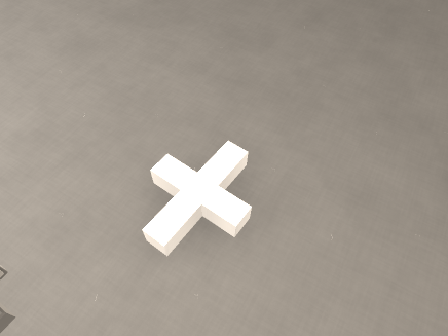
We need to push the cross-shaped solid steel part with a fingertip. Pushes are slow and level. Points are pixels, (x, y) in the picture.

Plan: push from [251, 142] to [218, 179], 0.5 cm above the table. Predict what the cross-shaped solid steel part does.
It slides along with almost no turn.
